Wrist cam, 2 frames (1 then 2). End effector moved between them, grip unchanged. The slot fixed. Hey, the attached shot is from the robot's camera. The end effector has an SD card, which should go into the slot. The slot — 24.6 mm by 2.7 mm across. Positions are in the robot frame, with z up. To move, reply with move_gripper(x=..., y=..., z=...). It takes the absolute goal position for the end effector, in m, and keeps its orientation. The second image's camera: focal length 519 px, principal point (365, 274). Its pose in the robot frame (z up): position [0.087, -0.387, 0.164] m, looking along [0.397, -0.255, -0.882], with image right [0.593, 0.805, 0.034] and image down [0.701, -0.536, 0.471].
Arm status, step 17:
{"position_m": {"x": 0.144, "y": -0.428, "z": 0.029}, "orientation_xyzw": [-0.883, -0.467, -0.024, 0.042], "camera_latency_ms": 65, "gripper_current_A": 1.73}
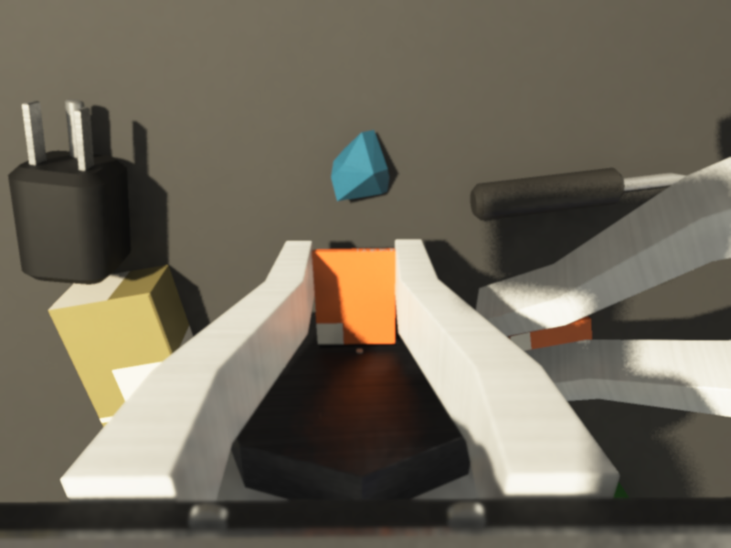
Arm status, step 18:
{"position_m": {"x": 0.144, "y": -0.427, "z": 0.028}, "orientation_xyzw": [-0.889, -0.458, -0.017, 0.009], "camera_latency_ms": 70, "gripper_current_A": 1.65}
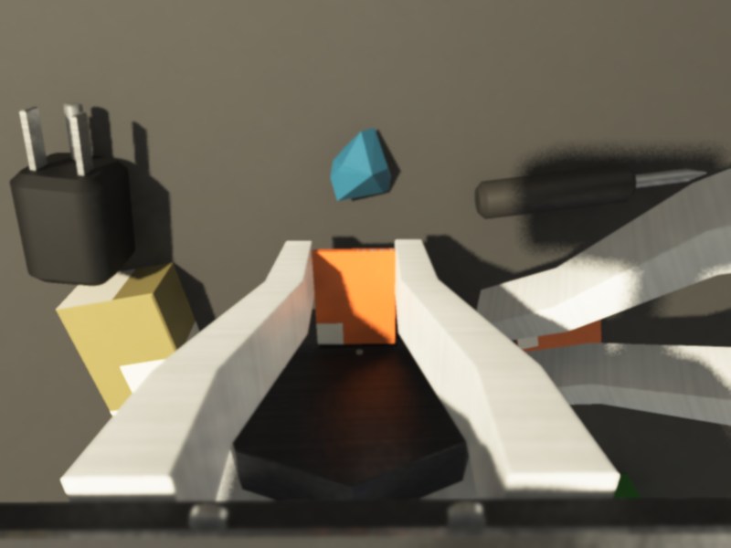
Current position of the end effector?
{"x": 0.144, "y": -0.427, "z": 0.028}

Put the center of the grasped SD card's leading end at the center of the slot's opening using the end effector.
move_gripper(x=0.146, y=-0.428, z=0.026)

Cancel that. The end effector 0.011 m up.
move_gripper(x=0.144, y=-0.427, z=0.039)
